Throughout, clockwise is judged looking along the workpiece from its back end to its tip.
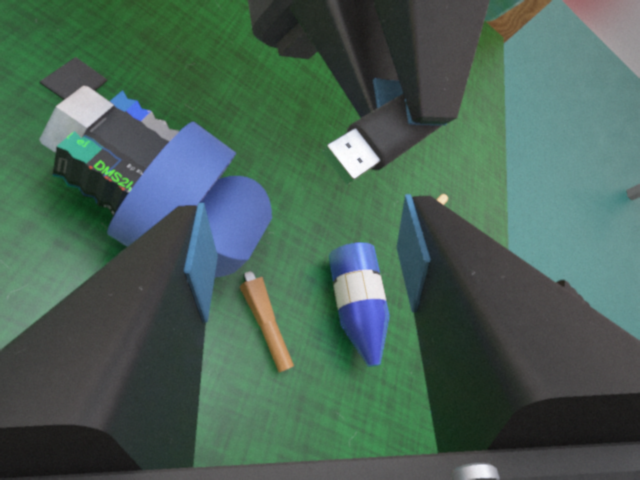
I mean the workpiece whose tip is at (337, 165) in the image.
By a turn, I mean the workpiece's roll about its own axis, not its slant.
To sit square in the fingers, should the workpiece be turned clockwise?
no

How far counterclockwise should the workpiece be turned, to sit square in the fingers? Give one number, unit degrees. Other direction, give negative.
16
